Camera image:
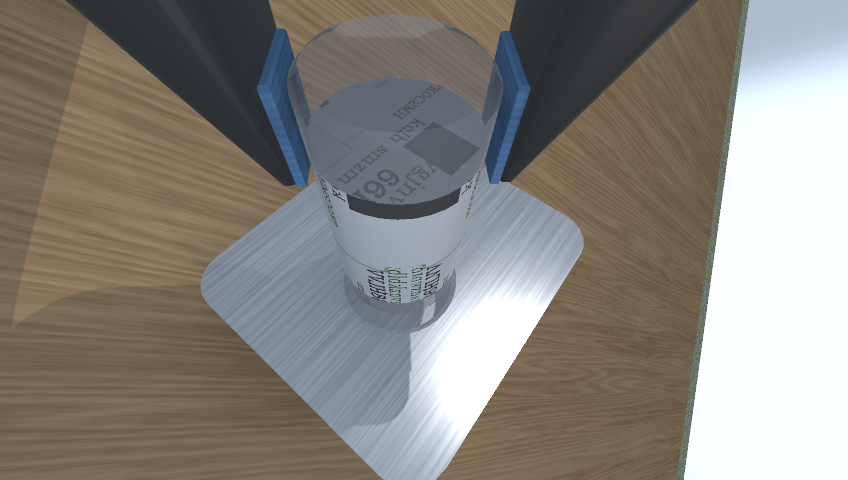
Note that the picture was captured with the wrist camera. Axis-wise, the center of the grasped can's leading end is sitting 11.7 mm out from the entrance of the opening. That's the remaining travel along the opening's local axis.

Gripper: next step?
It's lined up and straight, so slide it straight in.
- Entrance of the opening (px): (398, 276)
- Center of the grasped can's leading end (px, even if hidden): (400, 264)
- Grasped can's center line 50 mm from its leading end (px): (398, 174)
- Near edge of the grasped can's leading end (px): (402, 310)
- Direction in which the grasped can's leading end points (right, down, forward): [-0.05, 0.52, 0.85]
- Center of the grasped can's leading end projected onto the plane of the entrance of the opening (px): (400, 277)
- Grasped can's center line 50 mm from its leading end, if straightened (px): (397, 174)
